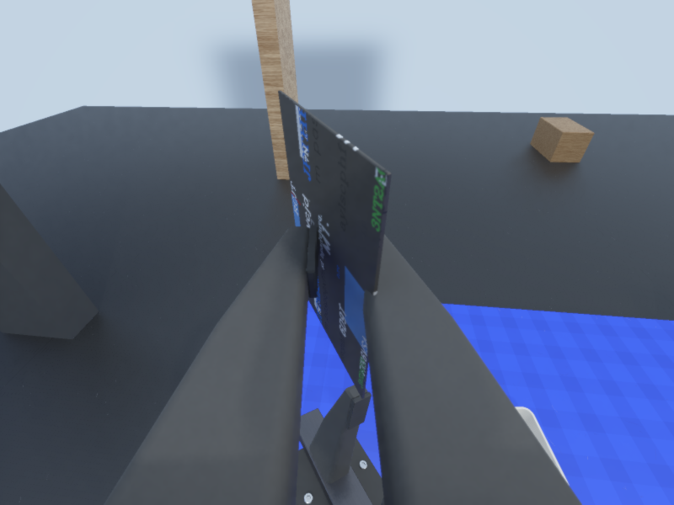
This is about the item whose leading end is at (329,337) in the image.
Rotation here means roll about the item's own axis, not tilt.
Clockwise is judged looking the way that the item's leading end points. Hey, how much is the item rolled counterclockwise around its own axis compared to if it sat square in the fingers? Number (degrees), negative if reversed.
25
